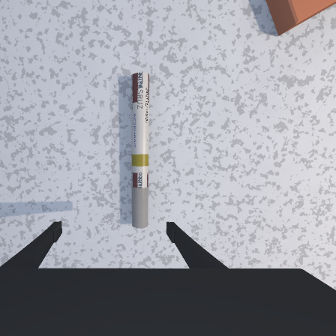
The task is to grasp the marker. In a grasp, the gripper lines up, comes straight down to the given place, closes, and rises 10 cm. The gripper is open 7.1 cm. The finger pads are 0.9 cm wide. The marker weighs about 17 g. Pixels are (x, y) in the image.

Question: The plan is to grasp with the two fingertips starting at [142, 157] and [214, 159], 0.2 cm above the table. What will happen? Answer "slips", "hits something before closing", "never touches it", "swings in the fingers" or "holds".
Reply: hits something before closing
